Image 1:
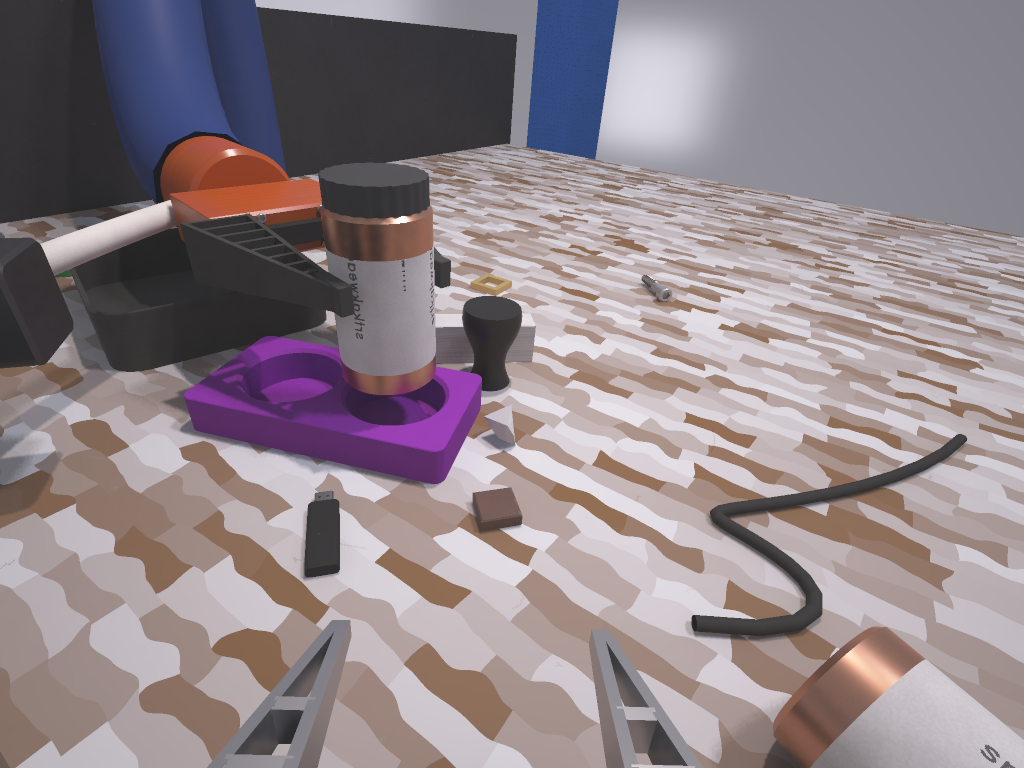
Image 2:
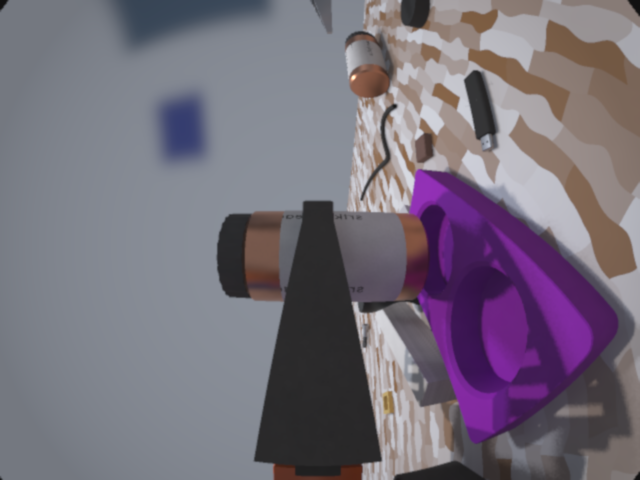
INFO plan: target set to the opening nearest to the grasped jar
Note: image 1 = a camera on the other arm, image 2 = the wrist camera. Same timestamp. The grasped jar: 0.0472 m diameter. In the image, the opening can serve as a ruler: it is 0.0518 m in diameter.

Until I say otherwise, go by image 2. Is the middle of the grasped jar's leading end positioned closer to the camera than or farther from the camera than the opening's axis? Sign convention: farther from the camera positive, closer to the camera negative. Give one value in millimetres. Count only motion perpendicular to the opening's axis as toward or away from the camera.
-1.8
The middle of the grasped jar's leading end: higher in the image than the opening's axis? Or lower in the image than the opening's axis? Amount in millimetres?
3.6 mm lower
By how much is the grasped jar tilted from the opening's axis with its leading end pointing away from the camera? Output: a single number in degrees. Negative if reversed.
1
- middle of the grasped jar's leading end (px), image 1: (390, 372)
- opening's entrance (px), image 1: (396, 393)
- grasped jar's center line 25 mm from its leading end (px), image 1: (387, 329)
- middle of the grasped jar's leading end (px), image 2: (412, 256)
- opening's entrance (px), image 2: (428, 249)
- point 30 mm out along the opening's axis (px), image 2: (378, 250)
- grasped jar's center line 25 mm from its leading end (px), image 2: (368, 256)
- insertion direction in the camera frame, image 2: [1.00, 0.00, 0.00]
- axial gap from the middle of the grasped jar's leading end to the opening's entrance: 11.0 mm
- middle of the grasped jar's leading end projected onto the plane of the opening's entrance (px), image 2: (429, 256)
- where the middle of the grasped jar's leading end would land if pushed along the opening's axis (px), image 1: (391, 390)
